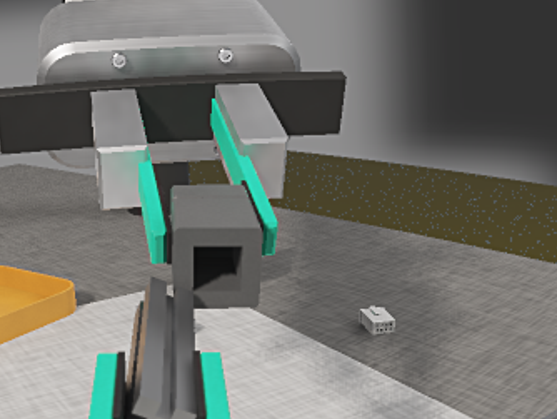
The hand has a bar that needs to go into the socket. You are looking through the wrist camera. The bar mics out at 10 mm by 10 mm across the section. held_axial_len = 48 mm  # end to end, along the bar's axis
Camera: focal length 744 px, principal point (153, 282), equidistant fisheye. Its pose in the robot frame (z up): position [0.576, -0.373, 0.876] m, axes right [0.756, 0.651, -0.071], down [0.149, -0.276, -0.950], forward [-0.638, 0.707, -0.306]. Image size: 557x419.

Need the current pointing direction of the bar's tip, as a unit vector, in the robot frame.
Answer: [-0.62, 0.78, 0.10]
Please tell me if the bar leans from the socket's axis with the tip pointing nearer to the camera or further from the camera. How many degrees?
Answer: 0 degrees
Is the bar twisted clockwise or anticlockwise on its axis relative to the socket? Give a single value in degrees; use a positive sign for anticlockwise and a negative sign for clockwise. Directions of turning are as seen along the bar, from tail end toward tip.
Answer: -22
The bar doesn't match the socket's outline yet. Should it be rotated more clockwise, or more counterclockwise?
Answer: It should be rotated more counterclockwise.
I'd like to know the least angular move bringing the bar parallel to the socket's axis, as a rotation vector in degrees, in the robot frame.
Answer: [0, 0, 2]
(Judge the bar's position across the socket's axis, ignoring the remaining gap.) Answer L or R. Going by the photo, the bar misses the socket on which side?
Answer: L
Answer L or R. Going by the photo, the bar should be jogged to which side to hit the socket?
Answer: R
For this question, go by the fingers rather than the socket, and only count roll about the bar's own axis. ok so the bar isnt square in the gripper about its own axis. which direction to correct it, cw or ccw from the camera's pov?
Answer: ccw
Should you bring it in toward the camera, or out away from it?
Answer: In toward the camera
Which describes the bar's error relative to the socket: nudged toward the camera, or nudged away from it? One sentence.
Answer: It's nudged away from the camera.
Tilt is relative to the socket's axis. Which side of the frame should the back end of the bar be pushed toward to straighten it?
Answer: Right
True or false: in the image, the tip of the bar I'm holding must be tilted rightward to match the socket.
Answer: False
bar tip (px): (163, 303)
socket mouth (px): (217, 269)
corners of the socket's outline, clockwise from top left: (193, 246), (242, 246), (240, 290), (192, 291)
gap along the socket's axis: 1.2 mm
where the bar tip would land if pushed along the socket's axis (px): (163, 300)
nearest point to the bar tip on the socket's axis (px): (217, 271)
